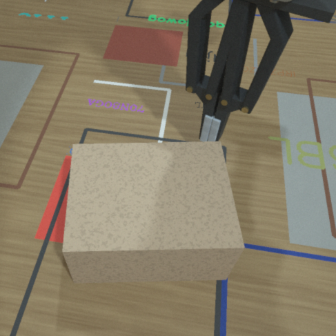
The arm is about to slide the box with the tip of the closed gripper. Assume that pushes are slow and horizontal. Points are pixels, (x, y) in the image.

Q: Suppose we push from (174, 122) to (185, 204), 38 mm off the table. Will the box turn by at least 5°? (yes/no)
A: yes
